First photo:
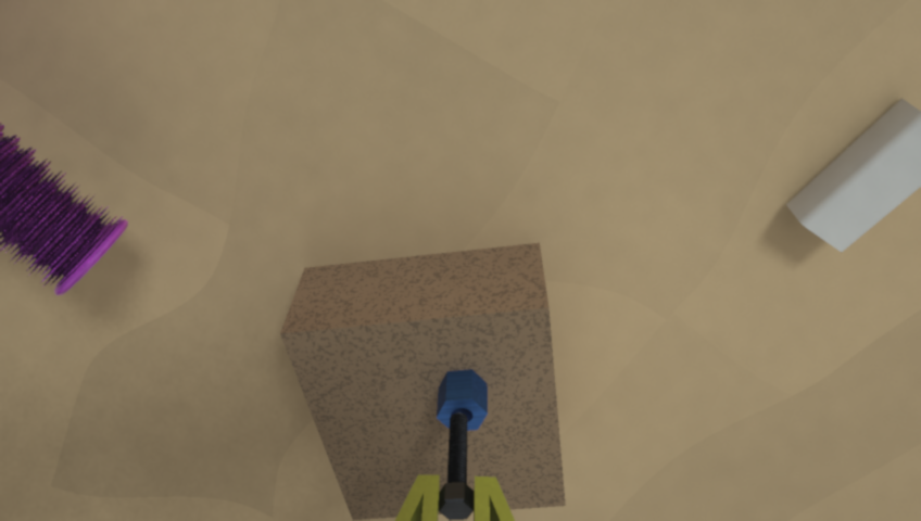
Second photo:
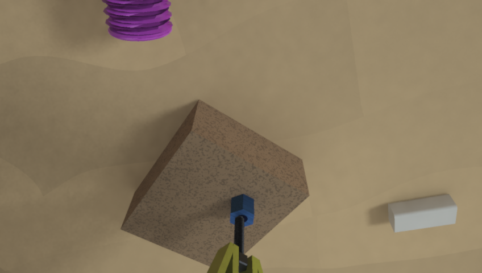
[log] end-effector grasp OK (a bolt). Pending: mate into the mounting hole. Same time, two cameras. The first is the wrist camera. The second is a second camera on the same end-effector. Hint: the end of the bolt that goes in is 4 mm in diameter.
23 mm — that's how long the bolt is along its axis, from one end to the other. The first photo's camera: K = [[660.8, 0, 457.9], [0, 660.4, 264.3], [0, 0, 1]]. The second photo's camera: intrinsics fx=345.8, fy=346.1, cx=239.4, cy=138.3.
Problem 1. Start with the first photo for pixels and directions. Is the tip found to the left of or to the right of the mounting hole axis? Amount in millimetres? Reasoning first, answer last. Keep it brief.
Tip at (458, 418), mounting hole at (462, 415)
Gap along the axis ≈ 0.2 mm
Pushed straight in, it lands at (458, 417)
Its miss has a component of 3.2 px left
Scale that way ≈ 4.68 px/mm
Offset = 3.2 / 4.68 = 0.7 mm
Answer: 0.7 mm left
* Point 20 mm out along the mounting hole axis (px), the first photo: (460, 496)
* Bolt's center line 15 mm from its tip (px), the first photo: (457, 477)
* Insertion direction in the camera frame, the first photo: [0.02, -0.57, 0.82]
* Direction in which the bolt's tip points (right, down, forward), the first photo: [0.02, -0.57, 0.82]
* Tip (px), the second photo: (239, 219)
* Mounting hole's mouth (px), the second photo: (241, 218)
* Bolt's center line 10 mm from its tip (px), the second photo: (239, 238)
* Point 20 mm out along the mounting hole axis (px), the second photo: (241, 261)
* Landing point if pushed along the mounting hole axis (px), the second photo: (239, 218)
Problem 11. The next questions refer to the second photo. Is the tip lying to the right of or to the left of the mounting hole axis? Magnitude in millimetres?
1.0 mm left
